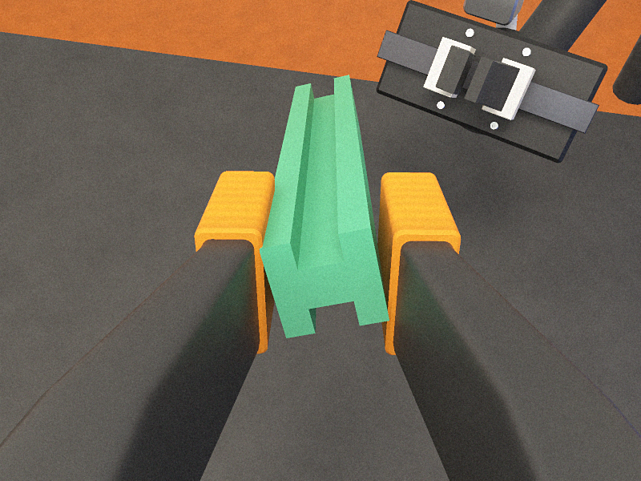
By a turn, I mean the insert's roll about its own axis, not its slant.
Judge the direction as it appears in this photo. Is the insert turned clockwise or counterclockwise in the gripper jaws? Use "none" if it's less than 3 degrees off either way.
Counterclockwise

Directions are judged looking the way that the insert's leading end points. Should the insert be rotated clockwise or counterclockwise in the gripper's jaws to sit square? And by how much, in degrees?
Clockwise, 13 degrees

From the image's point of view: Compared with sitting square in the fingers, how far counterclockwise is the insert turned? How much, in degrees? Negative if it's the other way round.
13
